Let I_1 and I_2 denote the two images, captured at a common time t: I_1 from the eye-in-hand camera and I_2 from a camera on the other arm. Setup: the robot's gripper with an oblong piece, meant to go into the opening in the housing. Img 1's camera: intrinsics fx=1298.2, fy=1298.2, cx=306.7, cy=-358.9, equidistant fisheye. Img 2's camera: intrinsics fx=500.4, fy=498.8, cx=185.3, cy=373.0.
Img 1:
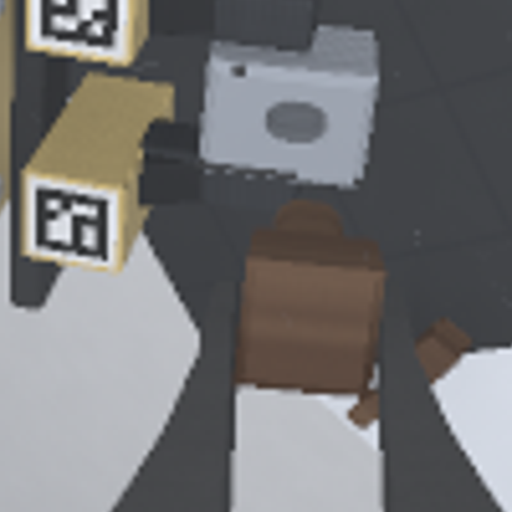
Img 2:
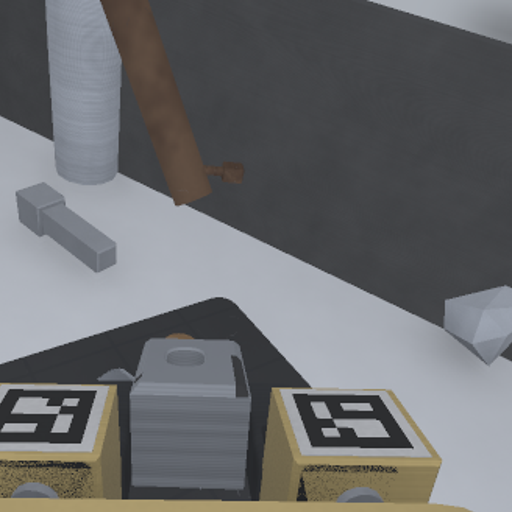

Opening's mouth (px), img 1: (295, 124)
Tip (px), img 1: (307, 224)
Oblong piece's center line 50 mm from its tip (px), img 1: (308, 308)
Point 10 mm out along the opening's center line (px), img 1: (294, 154)
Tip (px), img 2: (193, 198)
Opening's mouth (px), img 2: (185, 356)
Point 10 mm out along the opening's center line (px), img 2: (186, 306)
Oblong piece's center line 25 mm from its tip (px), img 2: (138, 40)
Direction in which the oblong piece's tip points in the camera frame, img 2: [0.35, 0.85, 0.38]
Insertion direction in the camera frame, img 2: [-0.02, 0.92, 0.39]
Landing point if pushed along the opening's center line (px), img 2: (189, 352)
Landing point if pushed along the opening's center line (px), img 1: (309, 129)
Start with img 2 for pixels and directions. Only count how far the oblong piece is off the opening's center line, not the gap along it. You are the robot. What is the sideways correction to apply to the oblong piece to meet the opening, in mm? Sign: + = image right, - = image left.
-0.7 mm
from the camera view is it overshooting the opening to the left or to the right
to the right
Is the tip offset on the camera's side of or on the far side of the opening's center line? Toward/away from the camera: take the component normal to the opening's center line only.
Far side
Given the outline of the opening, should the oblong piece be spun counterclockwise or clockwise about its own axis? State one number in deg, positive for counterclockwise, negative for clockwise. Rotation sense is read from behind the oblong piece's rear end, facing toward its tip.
-1
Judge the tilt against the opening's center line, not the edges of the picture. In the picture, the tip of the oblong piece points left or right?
right
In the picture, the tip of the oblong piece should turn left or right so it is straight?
left
